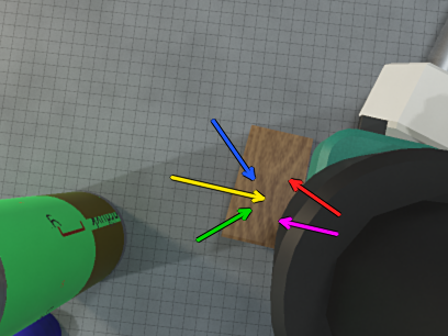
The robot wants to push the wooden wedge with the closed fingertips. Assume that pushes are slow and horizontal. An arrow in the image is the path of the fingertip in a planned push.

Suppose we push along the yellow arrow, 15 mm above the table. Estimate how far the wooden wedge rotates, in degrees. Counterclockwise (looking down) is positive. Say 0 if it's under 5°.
0
